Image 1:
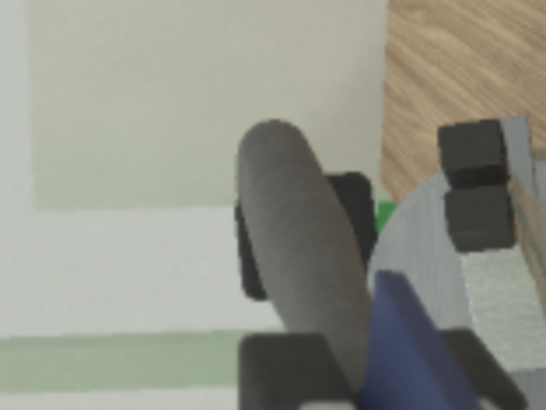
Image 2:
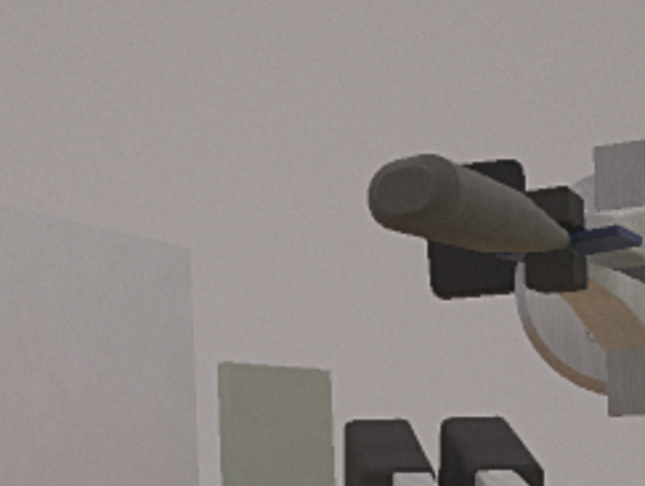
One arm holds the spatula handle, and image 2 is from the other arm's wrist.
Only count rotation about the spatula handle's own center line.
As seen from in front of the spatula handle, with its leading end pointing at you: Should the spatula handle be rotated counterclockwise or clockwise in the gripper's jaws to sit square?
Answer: clockwise
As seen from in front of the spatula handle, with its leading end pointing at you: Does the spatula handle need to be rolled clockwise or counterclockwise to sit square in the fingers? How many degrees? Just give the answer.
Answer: 4 degrees clockwise
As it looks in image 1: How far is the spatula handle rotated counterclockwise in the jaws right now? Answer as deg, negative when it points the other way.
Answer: -4
